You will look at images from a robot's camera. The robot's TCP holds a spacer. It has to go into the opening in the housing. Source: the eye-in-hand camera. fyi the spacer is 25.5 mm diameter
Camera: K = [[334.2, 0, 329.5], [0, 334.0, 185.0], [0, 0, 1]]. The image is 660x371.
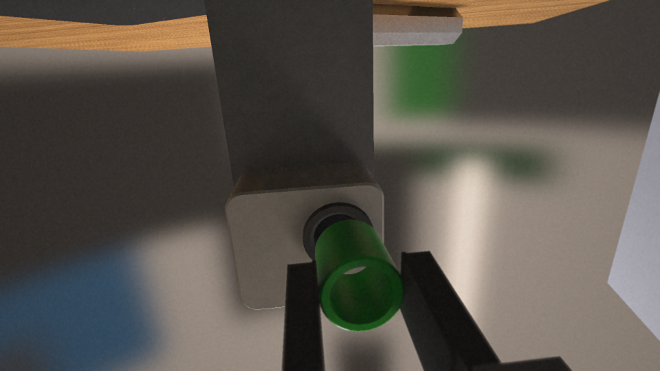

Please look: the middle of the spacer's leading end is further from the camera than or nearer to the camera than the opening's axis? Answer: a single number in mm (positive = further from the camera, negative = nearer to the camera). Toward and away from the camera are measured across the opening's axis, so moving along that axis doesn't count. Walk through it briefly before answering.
Leading end at (348, 251), opening at (339, 238)
Gap along the axis ≈ 44.5 mm
Pushed straight in, it lands at (336, 205)
Its miss has a component of 33.2 px nearer to the camera
Scale that way ≈ 1.77 px/mm
Offset = 33.2 / 1.77 = 18.8 mm
=> -18.8
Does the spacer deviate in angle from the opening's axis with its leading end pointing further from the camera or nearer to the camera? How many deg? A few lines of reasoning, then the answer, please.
Leading end at (348, 251)
20 mm back along its center line: (357, 280)
If it were straight, that would be at (357, 284)
The difference has a component of 3.3 px nearer to the camera
At about 2.63 px/mm, that's 3.3 / 2.63 = 1.3 mm
Its rear end leans asin(1.3 / 20) = 4° that way, so its leading end points further from the camera
=> 4° further
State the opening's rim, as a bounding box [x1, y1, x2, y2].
[314, 215, 363, 260]
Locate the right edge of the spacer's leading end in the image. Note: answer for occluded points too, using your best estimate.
(381, 242)
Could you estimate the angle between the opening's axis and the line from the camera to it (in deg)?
29
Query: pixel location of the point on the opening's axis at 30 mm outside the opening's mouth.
(346, 272)
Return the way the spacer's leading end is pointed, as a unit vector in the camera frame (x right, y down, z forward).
[-0.09, -0.27, 0.96]
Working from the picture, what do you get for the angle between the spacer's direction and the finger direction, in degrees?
7
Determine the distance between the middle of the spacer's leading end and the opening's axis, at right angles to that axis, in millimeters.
19.0
